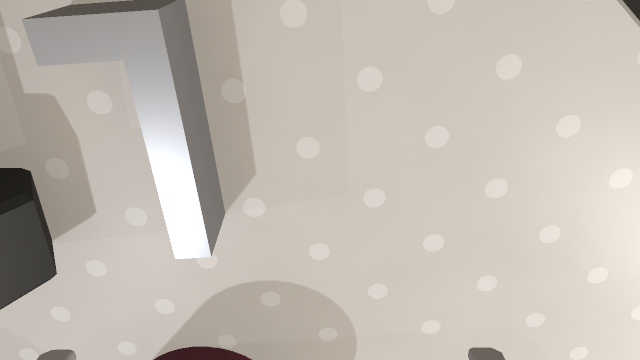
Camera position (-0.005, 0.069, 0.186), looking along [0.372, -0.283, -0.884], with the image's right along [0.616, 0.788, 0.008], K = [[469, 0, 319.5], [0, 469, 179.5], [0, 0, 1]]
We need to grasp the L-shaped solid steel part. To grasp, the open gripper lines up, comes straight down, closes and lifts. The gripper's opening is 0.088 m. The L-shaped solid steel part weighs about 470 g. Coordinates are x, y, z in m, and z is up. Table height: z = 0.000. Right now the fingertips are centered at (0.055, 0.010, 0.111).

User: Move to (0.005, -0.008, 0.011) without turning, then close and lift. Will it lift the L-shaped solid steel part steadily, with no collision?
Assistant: Yes

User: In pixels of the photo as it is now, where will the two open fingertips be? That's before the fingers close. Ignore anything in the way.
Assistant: (60, 96) and (289, 95)

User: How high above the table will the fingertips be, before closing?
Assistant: 0.011 m
